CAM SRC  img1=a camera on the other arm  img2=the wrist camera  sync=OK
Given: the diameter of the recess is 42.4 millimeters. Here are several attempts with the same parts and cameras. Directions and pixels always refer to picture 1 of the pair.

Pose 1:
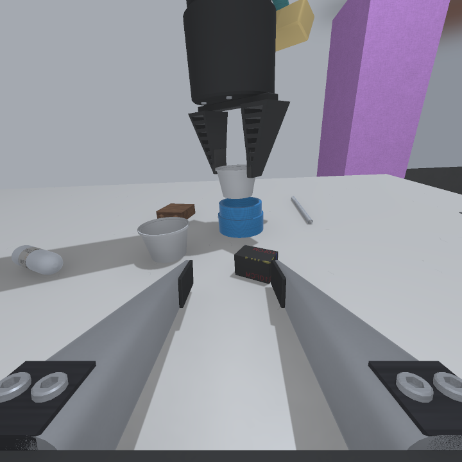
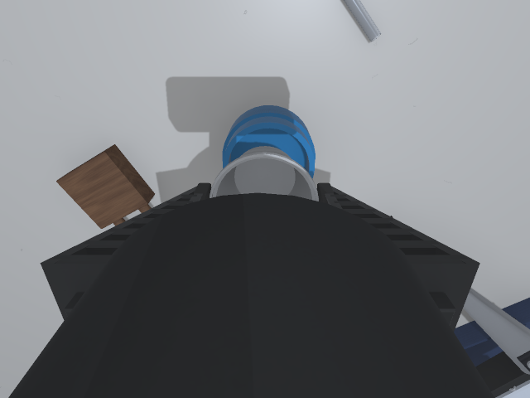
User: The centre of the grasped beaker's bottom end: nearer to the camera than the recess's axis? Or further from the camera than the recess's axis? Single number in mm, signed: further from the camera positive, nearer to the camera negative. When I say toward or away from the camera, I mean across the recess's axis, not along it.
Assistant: 0.2

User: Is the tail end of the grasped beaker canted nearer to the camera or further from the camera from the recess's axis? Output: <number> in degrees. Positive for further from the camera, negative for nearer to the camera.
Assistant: 0.0

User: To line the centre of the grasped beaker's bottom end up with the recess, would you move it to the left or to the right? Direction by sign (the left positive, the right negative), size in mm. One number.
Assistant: -2.5

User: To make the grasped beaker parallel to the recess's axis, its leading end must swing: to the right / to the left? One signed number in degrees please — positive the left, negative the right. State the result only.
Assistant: 0.0

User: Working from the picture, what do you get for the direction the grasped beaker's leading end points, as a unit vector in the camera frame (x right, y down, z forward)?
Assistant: [0.05, 0.91, 0.40]

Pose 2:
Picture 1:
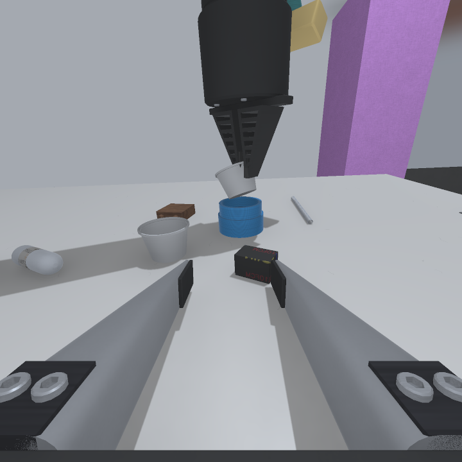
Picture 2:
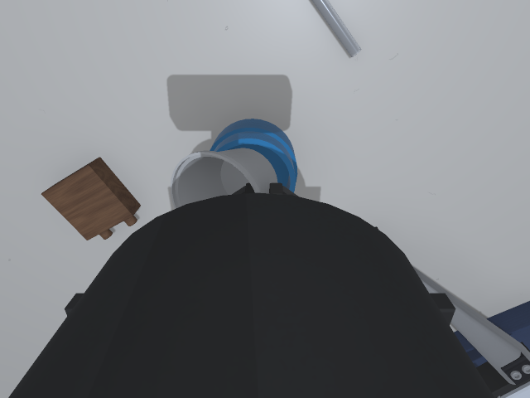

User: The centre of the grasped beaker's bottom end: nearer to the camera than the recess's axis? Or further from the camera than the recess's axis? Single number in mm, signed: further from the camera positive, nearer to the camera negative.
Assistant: 4.1

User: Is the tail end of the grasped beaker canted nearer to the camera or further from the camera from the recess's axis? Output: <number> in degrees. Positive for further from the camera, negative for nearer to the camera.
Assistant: 18.6

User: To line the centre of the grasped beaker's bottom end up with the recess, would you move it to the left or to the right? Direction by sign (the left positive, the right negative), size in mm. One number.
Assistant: 3.1

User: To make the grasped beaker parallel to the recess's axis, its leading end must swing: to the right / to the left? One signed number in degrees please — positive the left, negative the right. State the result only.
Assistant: 16.6

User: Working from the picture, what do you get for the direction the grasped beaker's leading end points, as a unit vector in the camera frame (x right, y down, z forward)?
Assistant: [0.32, 0.94, 0.07]
